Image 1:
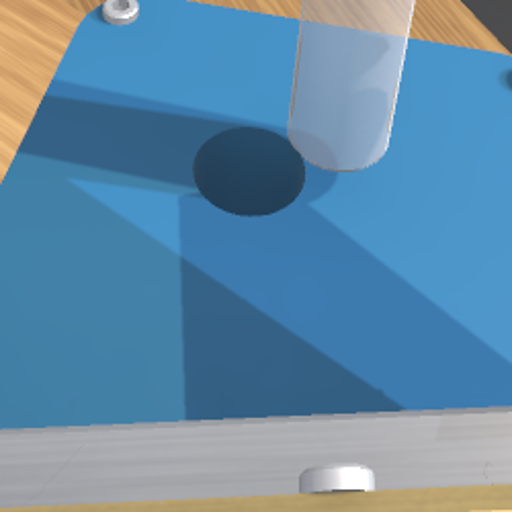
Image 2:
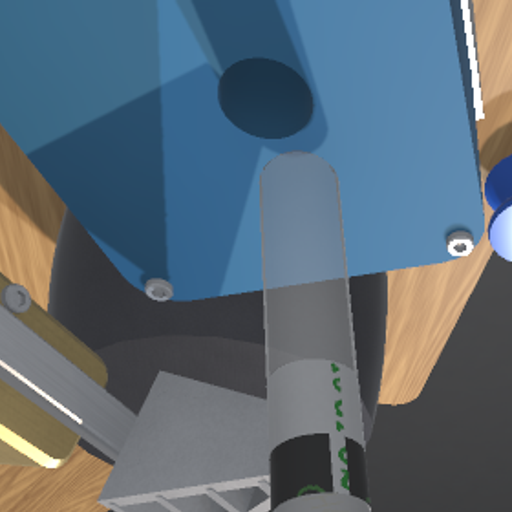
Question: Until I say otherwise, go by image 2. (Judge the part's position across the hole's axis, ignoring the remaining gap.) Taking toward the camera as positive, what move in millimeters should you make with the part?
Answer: 9.2 mm
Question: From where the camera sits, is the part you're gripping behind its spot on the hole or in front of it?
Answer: Behind
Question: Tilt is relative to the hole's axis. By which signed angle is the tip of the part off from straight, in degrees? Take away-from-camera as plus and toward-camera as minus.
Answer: +2.1°
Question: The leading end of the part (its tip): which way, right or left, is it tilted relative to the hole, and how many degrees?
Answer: Left, 4.4°
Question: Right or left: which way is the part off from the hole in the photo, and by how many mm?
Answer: Right, 6.0 mm
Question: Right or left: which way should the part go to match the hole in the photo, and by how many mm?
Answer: Left, 6.0 mm
